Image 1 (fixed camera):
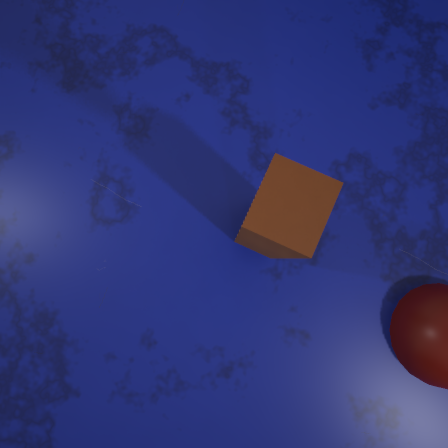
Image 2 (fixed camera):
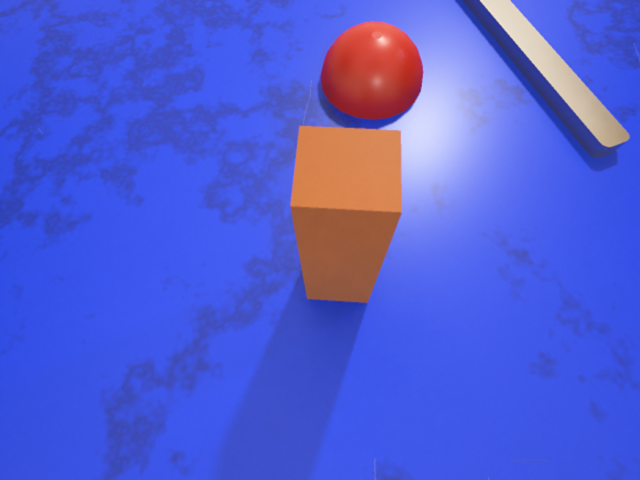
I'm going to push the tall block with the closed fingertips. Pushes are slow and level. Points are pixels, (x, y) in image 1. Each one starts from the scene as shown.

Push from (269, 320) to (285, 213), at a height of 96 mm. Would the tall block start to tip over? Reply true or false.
true

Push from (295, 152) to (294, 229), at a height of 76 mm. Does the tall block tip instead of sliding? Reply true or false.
true
